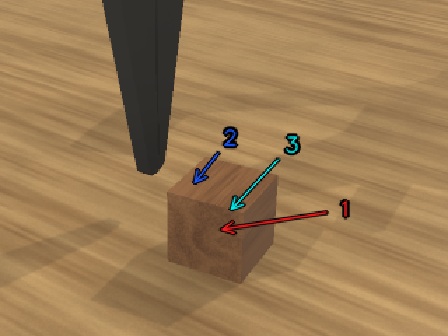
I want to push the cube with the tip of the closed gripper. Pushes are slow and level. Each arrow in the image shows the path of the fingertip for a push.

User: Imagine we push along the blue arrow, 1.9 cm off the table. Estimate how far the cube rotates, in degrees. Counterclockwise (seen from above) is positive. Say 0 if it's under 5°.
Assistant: 26
